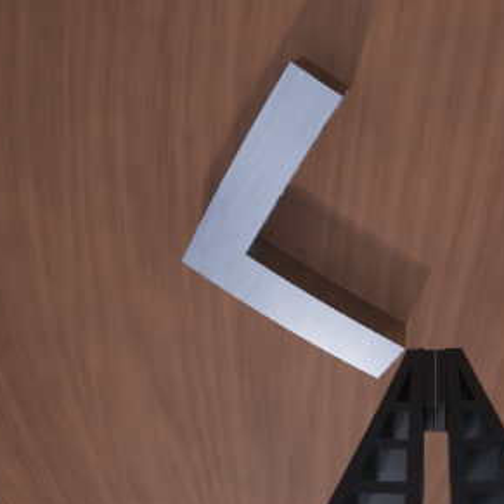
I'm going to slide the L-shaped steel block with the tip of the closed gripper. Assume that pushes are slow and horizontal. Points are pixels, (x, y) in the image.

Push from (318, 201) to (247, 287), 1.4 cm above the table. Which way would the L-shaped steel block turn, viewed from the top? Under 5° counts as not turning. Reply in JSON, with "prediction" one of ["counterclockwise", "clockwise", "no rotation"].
{"prediction": "no rotation"}

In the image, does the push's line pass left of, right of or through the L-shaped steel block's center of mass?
Through it

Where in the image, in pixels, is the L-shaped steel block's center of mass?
(284, 240)

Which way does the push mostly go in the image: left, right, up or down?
down
